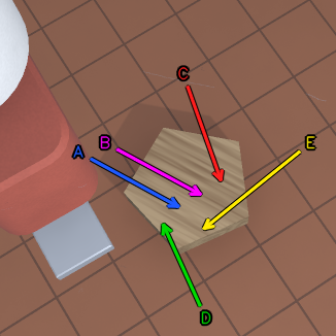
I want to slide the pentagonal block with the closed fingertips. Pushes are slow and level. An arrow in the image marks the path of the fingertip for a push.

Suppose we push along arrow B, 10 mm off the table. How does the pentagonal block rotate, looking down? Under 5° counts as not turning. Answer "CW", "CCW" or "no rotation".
no rotation
